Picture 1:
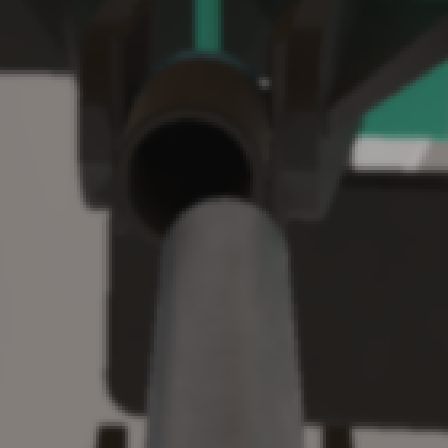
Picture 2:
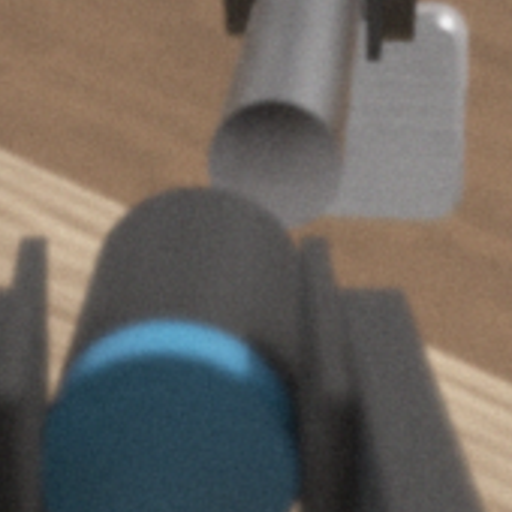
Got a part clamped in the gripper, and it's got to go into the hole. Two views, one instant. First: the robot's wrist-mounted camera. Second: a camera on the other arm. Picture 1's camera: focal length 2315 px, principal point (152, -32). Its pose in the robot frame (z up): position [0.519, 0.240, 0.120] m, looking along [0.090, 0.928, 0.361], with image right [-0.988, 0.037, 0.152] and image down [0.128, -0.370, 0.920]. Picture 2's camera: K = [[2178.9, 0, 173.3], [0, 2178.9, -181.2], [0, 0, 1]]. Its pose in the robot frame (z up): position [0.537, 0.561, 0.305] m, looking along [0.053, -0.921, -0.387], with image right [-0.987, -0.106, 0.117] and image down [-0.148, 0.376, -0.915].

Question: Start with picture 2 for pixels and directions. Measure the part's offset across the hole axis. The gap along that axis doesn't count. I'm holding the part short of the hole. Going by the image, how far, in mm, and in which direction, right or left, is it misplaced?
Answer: 4.2 mm, right

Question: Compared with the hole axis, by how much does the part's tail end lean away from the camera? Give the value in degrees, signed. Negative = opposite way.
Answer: 0

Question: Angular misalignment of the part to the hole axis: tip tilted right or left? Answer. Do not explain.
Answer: left

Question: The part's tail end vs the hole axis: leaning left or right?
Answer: right

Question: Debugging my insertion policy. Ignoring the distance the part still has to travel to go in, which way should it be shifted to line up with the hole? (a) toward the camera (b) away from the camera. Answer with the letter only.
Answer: b
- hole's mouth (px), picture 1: (189, 180)
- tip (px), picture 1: (224, 259)
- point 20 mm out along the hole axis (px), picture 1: (176, 238)
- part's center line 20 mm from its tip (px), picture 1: (224, 334)
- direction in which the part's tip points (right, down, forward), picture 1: [0.03, -0.16, 0.99]
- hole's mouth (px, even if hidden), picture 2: (199, 287)
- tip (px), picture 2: (274, 165)
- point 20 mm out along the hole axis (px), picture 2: (216, 189)
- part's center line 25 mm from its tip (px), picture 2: (294, 75)
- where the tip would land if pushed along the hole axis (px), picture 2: (263, 278)
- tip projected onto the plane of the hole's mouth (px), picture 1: (234, 189)

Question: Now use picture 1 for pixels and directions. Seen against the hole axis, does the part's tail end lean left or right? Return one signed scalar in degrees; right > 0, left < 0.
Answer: 2

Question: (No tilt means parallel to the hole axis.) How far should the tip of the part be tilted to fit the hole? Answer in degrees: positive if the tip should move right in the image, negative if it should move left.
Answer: +2°
